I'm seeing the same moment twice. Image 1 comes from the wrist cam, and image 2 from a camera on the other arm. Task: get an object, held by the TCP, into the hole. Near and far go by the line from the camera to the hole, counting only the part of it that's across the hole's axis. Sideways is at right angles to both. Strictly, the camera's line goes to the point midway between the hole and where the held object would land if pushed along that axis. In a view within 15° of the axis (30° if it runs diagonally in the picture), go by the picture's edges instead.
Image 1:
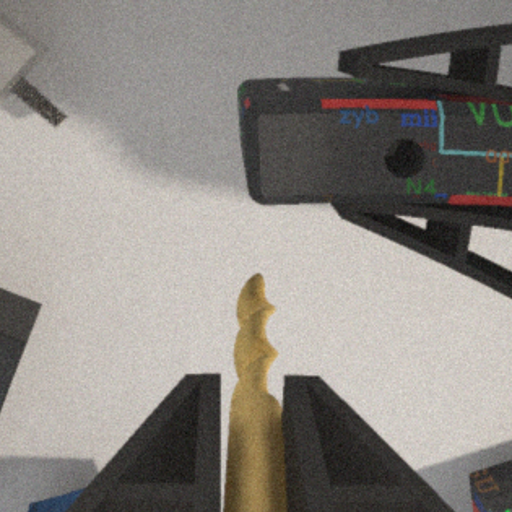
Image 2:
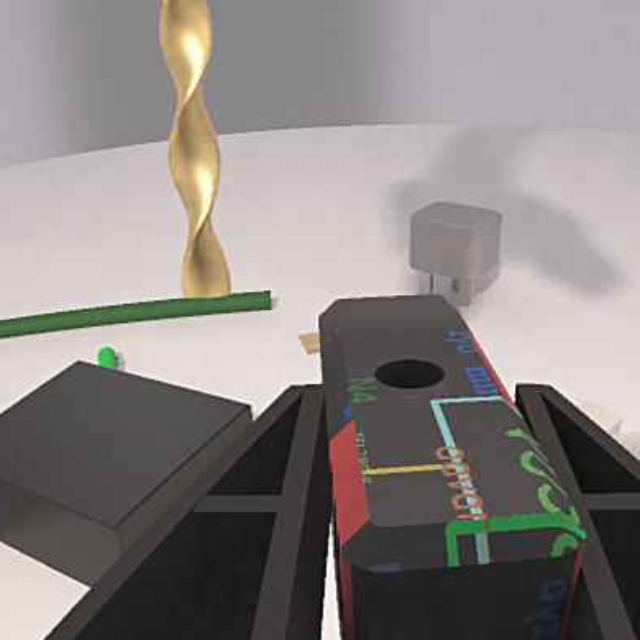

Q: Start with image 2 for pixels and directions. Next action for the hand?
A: Swing the object's tail end 3° towards the camera, pivoting on its leading end. Shift the object 18.9 mm right and 22.7 mm towards the camera. Then slide it straight in.
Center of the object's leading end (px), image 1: (256, 289)
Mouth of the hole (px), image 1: (404, 158)
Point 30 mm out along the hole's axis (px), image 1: (471, 215)
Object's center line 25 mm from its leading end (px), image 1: (256, 367)
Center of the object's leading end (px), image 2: (207, 294)
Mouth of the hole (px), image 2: (409, 373)
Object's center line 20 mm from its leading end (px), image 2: (191, 116)
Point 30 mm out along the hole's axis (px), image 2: (407, 6)
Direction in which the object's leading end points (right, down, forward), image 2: [0.02, 0.85, 0.53]
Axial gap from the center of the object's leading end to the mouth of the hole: 1.2 mm
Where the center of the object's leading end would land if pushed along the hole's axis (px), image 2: (208, 304)
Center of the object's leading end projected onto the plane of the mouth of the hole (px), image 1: (255, 287)
